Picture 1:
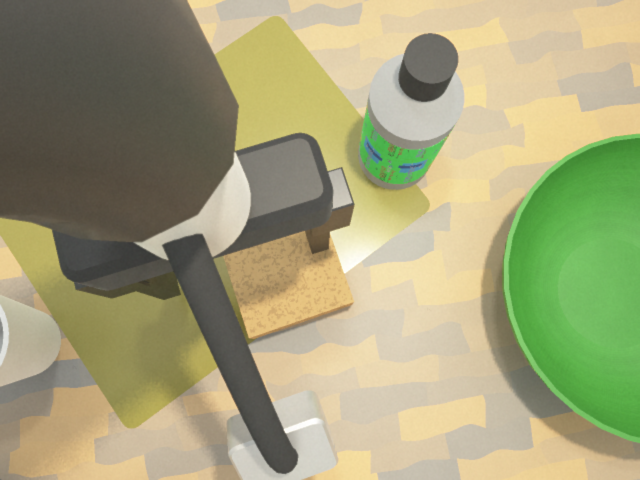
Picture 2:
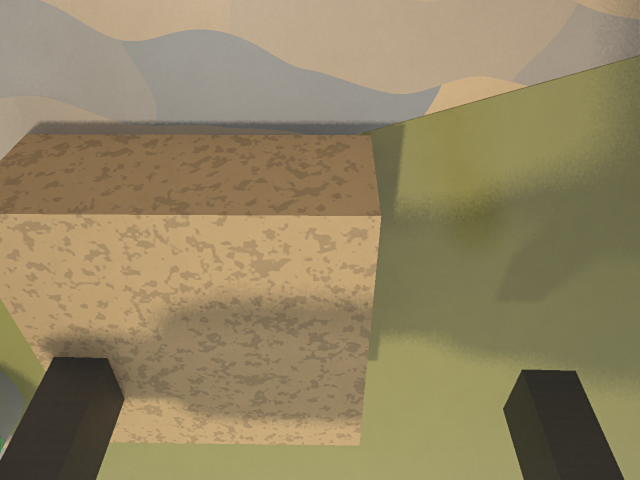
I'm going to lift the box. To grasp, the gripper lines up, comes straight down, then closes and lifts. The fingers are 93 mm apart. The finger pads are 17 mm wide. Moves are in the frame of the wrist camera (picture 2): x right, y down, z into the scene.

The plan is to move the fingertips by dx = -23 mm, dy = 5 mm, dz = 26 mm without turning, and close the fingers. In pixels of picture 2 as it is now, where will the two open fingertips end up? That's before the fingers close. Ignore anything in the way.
[74, 371] and [398, 379]

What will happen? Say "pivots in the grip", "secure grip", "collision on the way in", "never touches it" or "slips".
secure grip

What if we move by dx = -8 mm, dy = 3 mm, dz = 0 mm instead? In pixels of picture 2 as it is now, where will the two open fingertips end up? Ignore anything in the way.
[80, 390] and [476, 401]
